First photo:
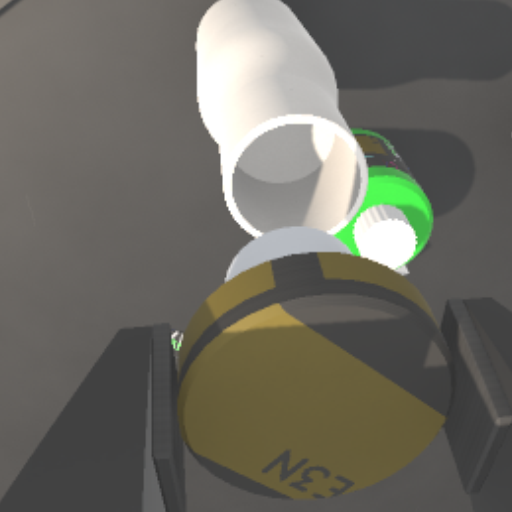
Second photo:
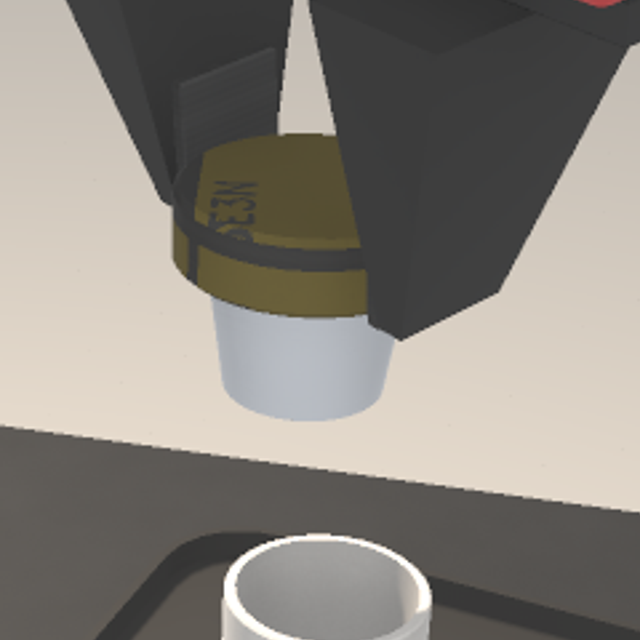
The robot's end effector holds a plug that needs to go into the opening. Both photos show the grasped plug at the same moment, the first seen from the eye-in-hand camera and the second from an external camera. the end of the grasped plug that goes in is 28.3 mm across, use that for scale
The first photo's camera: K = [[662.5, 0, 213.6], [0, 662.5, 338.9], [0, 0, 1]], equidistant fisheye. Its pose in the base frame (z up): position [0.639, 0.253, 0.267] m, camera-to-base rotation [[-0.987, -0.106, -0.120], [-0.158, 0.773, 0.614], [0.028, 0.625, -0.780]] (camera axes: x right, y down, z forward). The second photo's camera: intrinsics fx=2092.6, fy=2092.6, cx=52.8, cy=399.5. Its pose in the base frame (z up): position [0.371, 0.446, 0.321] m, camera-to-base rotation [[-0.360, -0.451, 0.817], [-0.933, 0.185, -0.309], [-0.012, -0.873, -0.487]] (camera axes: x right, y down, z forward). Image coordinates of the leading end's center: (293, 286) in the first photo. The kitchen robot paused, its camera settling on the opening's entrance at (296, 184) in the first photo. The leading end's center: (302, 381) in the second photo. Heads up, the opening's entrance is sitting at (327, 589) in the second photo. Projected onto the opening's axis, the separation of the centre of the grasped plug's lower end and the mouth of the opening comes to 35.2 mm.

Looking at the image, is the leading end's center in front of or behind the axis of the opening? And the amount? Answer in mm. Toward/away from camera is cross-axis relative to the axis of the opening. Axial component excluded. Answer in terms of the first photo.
Behind, 1 mm

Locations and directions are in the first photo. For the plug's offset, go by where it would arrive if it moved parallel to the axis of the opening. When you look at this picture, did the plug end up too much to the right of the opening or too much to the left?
left

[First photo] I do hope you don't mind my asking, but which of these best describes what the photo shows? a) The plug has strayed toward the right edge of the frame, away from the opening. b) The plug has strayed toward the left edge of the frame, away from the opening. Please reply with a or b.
b
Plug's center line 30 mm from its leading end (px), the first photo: (318, 407)
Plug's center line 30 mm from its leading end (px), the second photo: (312, 195)
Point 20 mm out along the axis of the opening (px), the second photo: (334, 479)
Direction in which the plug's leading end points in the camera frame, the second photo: [0.01, 0.87, 0.49]
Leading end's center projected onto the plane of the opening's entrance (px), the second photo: (291, 579)
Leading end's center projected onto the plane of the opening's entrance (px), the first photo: (272, 196)

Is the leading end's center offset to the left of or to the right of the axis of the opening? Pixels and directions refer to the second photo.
Left

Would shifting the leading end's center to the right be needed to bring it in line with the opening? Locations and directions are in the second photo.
Yes
